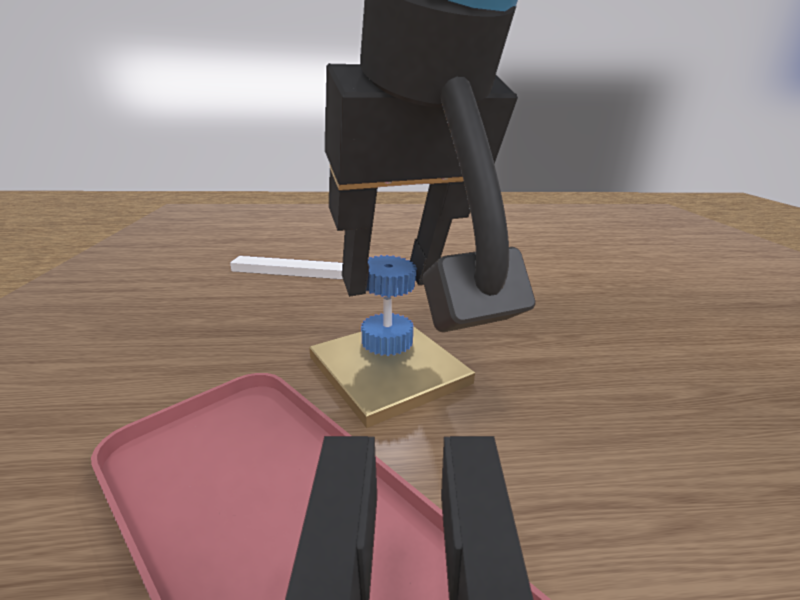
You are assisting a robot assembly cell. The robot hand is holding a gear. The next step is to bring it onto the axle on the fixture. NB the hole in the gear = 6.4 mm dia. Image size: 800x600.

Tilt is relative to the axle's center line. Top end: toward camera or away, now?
toward

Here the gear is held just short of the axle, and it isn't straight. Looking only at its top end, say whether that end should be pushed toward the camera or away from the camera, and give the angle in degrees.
Away from the camera, 3°

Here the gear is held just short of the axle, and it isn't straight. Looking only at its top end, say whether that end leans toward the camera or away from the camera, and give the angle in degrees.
Toward the camera, 3°

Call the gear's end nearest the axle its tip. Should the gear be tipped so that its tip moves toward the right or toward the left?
Its tip should move toward the right.

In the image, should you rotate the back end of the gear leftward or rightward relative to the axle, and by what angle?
Leftward, 3°

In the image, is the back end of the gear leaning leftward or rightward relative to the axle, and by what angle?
Rightward, 3°
